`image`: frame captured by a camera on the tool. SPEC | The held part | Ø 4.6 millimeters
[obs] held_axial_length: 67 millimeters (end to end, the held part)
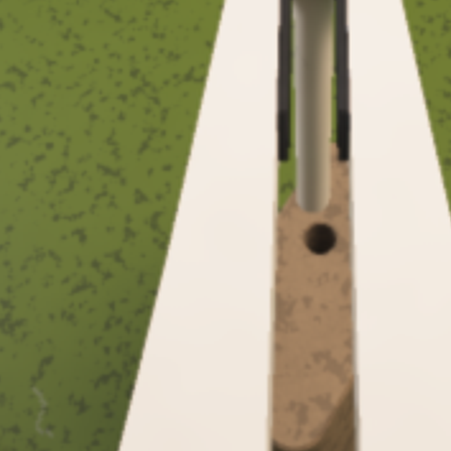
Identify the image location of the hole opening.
(320, 238)
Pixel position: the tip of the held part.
(313, 198)
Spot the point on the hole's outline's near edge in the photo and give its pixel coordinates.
(322, 253)
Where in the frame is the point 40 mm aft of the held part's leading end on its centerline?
(313, 21)
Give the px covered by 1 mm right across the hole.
6.6
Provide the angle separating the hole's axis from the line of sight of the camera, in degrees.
24°
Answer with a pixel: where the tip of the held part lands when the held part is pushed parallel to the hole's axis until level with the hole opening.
(320, 238)
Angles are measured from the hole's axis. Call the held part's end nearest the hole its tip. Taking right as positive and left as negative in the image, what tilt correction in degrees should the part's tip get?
5°
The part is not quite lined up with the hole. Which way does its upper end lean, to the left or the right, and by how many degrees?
To the right, 5°
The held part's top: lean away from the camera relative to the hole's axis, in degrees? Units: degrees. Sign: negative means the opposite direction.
+4
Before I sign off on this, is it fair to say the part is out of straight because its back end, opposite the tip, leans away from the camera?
Yes
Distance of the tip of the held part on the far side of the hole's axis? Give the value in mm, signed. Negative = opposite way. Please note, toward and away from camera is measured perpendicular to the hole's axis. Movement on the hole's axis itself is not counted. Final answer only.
0.0
